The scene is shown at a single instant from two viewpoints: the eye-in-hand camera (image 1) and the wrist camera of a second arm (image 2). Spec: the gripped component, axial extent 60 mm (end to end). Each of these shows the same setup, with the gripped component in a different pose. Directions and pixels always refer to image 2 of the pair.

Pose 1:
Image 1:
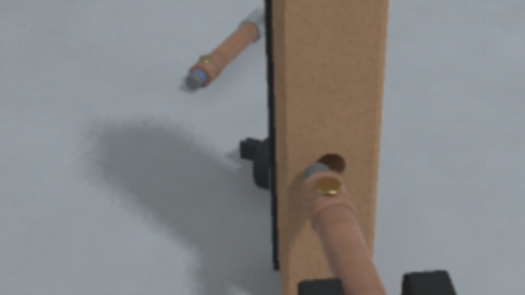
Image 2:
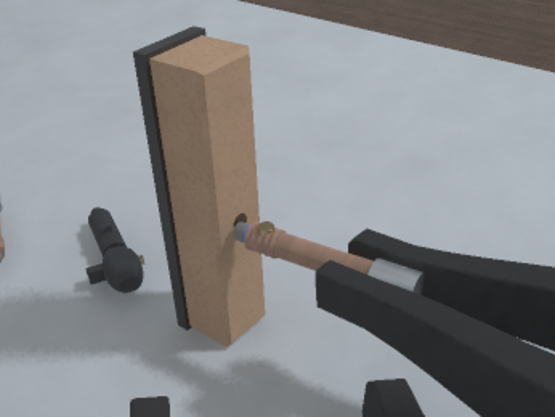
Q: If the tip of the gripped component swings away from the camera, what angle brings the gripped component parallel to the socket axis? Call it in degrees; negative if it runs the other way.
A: 5
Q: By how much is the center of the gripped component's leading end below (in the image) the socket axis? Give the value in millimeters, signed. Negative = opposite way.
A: 2.5
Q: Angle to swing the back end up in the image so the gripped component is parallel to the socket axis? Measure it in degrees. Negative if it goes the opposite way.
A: -5
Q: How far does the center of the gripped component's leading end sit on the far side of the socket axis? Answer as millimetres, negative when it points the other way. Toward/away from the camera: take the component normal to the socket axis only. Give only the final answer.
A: -2.3
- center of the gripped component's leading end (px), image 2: [238, 230]

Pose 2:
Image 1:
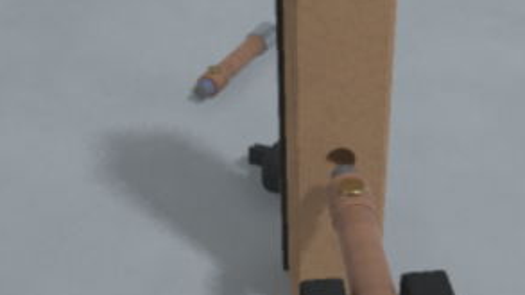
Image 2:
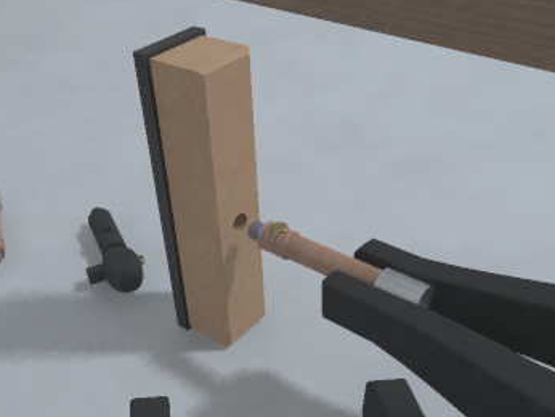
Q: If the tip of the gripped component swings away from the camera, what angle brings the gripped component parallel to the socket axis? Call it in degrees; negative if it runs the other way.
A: 0
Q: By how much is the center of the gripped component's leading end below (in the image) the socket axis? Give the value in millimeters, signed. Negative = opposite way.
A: 0.0
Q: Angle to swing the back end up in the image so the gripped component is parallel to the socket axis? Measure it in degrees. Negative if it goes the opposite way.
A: 0
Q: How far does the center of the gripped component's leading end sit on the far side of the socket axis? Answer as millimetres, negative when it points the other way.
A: 0.0
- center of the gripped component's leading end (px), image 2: [253, 229]

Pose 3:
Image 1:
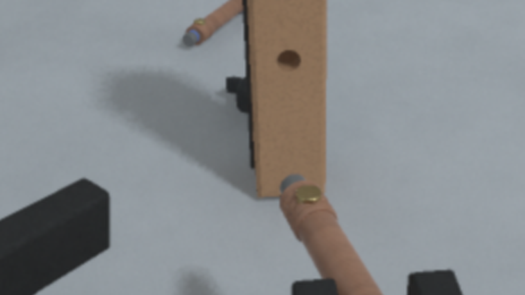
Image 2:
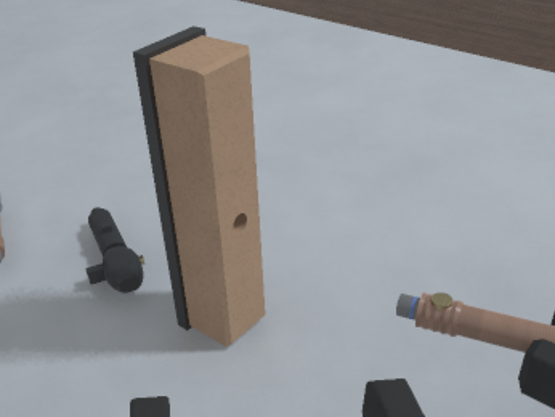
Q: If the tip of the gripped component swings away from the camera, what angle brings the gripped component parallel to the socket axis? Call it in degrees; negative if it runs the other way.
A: 9
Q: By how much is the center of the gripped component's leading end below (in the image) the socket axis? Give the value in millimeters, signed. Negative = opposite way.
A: 2.7
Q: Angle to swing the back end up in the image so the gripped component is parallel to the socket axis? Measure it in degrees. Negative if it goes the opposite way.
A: -11
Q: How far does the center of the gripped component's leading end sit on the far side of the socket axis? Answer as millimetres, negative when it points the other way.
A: -2.3
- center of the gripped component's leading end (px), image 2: [398, 304]
